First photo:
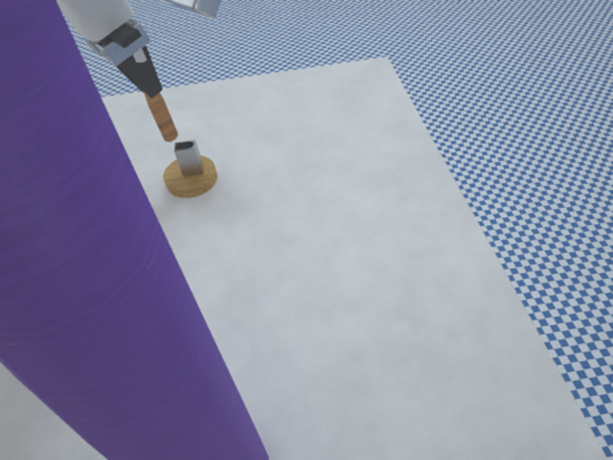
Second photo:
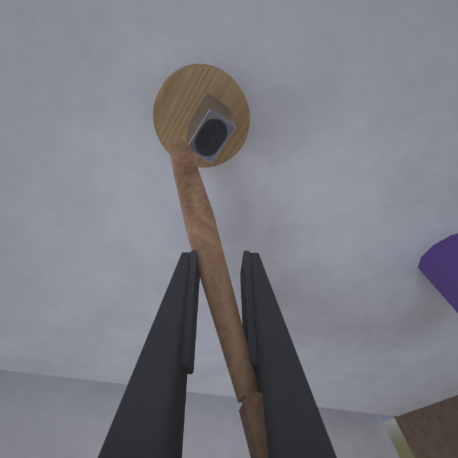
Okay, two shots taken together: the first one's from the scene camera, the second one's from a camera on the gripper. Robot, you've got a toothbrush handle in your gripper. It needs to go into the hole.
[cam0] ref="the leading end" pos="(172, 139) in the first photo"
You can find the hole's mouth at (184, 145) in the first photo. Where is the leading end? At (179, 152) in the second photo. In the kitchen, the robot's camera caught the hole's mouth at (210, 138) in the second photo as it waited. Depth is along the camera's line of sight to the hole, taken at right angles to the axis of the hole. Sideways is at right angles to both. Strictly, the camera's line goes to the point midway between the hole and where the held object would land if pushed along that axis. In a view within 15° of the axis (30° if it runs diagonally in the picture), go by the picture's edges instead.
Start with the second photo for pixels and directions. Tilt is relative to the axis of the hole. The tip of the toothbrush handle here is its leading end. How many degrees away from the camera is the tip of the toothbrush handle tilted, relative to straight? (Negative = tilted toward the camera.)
-6°
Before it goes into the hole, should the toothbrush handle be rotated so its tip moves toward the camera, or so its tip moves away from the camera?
It should be rotated so its tip moves away from the camera.
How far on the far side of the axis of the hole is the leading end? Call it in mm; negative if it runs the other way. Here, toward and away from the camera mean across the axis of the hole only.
+7
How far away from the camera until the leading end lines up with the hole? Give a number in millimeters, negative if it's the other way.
-7
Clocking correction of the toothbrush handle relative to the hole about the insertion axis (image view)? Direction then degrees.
CW 34 deg
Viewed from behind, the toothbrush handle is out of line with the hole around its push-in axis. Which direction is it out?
Counterclockwise
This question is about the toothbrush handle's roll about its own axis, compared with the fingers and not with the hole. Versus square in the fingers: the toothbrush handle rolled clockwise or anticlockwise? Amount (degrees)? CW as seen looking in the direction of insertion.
1° clockwise
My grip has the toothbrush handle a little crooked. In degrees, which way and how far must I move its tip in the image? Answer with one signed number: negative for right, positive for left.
-10°
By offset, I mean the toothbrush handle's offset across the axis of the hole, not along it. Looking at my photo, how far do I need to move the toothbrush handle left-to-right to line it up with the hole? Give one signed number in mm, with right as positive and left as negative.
+15 mm
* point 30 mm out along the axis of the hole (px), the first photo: (176, 122)
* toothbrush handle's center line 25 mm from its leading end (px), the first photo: (165, 123)
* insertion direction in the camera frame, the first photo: [0.07, 0.65, 0.76]
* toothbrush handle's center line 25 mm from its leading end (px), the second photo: (187, 180)
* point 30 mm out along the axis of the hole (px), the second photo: (214, 164)
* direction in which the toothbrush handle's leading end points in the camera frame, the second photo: [-0.27, -0.70, 0.67]
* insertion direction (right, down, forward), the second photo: [-0.10, -0.63, 0.77]
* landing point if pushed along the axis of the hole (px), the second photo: (180, 149)
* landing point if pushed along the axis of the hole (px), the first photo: (173, 141)
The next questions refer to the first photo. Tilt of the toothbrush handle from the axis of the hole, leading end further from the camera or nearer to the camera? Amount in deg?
12° further
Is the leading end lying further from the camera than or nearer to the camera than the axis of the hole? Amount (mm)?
13 mm further
